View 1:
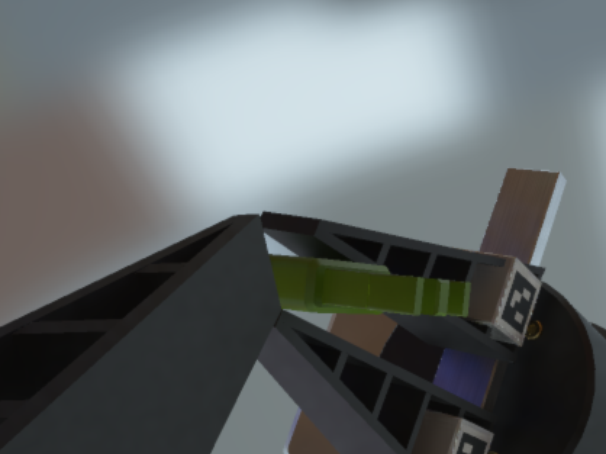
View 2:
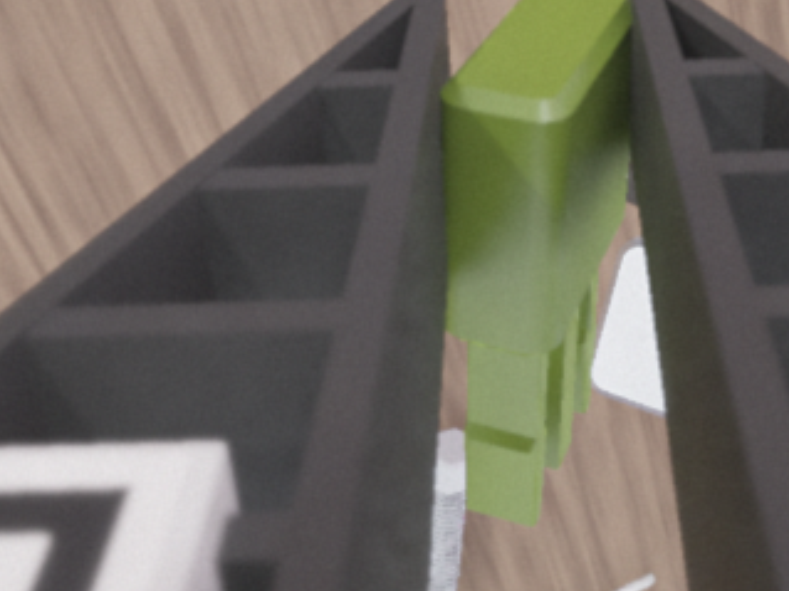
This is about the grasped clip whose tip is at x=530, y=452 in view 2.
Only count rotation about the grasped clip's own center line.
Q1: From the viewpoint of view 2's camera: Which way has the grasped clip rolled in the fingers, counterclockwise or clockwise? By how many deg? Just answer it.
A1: Clockwise, 19°
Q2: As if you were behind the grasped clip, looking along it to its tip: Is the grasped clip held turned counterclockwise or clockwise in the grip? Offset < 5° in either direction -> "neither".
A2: Clockwise
